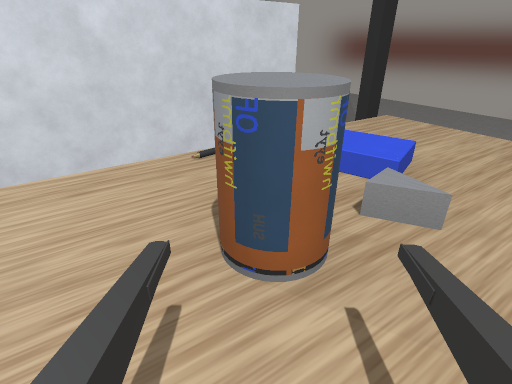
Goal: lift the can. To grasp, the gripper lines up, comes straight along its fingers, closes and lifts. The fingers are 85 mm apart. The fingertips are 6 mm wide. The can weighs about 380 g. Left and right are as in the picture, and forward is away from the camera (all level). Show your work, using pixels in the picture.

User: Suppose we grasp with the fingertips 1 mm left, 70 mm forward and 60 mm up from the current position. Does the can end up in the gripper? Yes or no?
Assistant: Open fingertips: (190, 61) and (363, 63)
Their height above the table: 118 mm
Way in: clear.
Between the pads: nothing. They close 5 mm to the side of it.
Answer: No
